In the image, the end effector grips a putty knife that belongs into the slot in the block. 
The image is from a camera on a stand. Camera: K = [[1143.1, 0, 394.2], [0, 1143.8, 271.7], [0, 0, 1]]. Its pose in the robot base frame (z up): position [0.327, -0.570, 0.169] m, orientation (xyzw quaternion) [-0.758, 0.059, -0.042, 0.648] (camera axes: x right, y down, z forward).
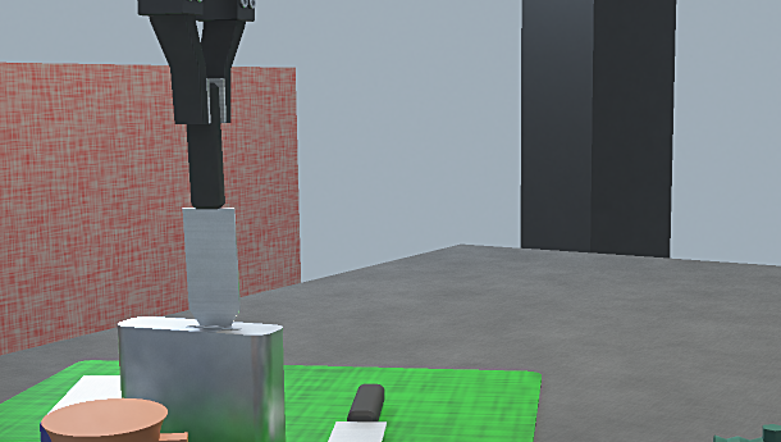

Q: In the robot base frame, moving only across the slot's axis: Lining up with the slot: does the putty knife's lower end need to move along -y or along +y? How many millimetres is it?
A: Hard to tell from this view: somewhere between 12.0 mm -y and 1.0 mm +y. A closer look or another angle would help.
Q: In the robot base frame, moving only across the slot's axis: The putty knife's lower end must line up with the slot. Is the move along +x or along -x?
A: -x
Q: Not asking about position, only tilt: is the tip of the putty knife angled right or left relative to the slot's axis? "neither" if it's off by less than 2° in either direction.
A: neither
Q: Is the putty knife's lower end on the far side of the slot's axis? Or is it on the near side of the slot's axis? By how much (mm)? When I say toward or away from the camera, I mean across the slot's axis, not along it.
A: Hard to tell from this view: probably between 2.0 mm to the near side and 11.0 mm to the far side. A closer look or another angle would help.
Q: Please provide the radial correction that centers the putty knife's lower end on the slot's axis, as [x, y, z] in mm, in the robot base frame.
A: [-0.9, -4.7, 0.0]
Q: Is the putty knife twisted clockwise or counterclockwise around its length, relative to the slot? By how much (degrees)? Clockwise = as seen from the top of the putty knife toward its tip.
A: Counterclockwise, 9°
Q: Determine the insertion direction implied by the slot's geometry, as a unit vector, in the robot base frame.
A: [0.00, 0.00, -1.00]
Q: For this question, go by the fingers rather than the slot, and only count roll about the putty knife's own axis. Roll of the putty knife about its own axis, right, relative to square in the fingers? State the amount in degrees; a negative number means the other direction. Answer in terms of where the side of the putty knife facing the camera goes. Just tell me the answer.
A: 9
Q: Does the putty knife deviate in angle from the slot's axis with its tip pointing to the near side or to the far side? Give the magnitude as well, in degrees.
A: Far side, 2°
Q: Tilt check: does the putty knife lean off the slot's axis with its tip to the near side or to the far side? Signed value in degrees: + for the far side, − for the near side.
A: 2
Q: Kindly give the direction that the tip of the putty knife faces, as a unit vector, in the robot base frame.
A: [0.02, 0.04, -1.00]
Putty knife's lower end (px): x=215, y=325
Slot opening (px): x=213, y=327
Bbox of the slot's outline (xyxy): [186, 325, 240, 330]
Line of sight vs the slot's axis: 79°
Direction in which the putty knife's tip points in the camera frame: [0.03, 0.98, 0.20]
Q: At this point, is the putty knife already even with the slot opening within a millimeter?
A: Yes
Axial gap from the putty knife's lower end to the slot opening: 0.2 mm
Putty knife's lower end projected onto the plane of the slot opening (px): x=215, y=325
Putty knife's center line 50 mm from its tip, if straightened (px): x=211, y=220
